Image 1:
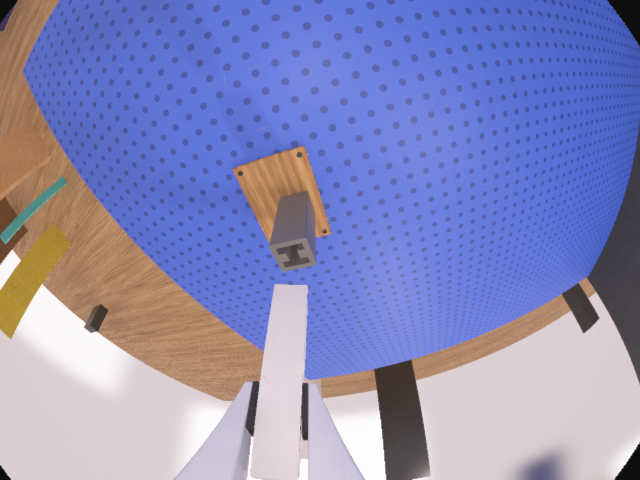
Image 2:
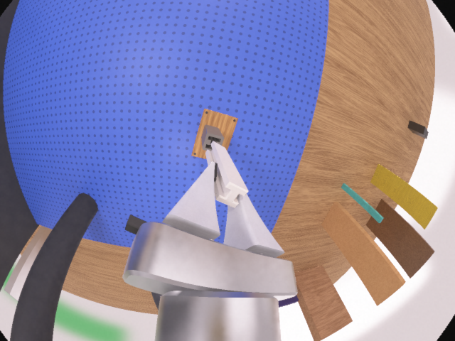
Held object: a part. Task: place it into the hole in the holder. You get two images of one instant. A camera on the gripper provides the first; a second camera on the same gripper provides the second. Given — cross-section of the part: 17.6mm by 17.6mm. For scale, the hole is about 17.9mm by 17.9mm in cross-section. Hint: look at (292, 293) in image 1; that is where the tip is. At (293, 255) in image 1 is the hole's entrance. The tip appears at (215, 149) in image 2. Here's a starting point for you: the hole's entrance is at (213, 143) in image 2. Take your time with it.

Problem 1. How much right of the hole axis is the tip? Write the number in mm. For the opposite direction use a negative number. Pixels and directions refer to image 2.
-0.1
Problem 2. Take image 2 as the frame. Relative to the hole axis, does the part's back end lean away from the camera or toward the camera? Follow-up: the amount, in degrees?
Away, 1 degree
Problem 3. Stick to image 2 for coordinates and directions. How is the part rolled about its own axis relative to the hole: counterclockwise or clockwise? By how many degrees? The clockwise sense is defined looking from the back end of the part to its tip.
Clockwise, 16 degrees
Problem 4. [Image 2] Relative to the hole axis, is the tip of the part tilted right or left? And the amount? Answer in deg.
Left, 1 degree
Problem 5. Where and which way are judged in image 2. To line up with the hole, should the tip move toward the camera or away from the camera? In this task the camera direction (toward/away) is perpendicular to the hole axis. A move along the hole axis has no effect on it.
Away
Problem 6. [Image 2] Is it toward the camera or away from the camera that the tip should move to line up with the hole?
Away
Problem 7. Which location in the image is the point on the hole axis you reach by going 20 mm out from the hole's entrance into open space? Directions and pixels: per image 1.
(291, 279)
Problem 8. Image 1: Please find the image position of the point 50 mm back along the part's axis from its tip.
(284, 378)
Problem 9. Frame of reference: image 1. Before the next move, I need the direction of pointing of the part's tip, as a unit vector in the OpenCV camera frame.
[0.03, -0.66, 0.75]
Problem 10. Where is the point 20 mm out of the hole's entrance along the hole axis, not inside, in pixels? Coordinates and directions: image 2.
(214, 148)
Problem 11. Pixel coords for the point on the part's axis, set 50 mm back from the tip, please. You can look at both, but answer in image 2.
(221, 167)
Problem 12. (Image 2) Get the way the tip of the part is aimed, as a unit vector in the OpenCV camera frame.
[-0.17, -0.47, 0.87]
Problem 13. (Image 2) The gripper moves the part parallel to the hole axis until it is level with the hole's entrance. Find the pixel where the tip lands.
(212, 142)
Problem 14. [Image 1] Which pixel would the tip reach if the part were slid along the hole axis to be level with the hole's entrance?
(294, 256)
